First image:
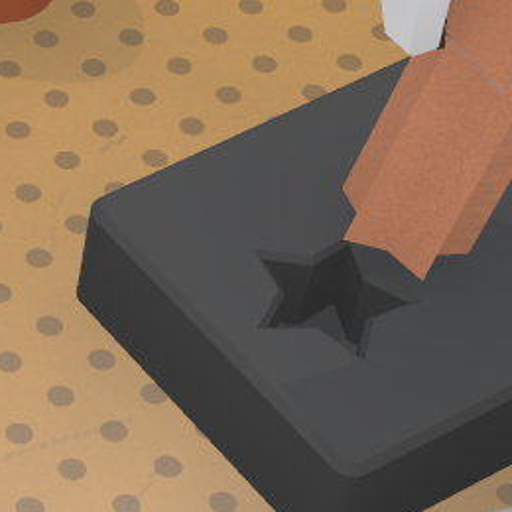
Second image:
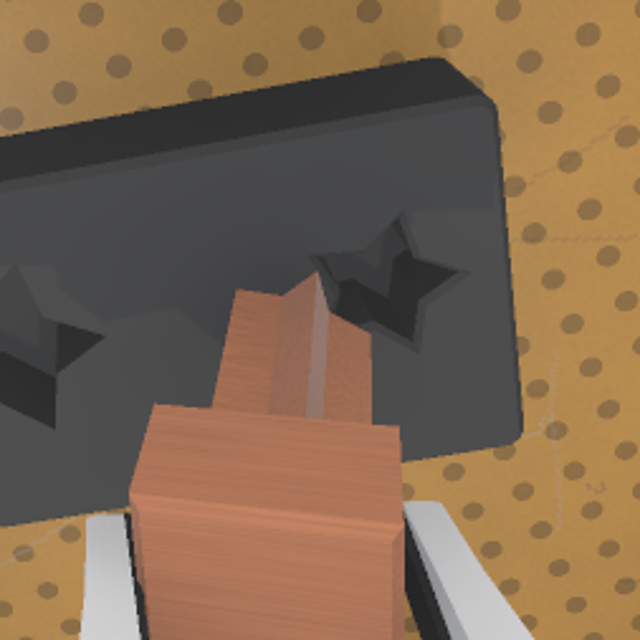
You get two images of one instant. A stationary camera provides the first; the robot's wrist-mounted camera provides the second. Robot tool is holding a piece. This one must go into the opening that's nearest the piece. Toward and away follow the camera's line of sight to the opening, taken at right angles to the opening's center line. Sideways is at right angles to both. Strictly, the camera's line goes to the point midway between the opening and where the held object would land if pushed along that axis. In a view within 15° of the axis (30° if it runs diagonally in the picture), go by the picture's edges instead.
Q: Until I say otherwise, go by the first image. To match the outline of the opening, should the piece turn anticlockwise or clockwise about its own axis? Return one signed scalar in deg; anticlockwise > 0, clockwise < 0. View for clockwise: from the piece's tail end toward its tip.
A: +5.7

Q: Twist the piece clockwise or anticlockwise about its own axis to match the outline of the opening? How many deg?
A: anticlockwise, 5.7 degrees

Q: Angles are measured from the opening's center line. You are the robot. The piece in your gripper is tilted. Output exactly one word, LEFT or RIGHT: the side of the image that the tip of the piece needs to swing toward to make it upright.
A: RIGHT

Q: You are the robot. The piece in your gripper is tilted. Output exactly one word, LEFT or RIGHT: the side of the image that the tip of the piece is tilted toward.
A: LEFT

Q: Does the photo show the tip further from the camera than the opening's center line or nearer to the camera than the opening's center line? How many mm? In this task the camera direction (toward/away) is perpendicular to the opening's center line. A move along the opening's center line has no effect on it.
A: further, 10.9 mm

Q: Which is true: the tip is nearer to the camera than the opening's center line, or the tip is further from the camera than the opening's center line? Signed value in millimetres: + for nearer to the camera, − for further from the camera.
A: -10.9

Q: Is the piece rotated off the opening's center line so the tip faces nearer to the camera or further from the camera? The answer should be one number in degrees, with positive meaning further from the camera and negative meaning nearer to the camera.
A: -11.4

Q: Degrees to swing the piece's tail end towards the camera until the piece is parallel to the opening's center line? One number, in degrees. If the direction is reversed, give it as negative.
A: +11.4

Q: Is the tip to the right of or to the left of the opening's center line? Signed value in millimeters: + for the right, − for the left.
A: +5.9

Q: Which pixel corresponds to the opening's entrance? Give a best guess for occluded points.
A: (330, 293)

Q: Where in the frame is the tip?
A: (398, 231)

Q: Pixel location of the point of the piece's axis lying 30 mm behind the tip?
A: (507, 33)

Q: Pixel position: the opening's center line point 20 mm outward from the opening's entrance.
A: (362, 174)

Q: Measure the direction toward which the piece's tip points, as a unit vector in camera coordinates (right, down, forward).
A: [-0.26, 0.68, 0.69]

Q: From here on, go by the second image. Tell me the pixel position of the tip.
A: (296, 329)

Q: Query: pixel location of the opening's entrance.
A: (384, 288)

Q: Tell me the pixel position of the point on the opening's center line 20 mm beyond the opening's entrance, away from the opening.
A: (439, 384)

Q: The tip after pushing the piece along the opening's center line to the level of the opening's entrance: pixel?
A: (292, 319)

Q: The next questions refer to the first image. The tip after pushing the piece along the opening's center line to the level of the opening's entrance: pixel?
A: (395, 243)
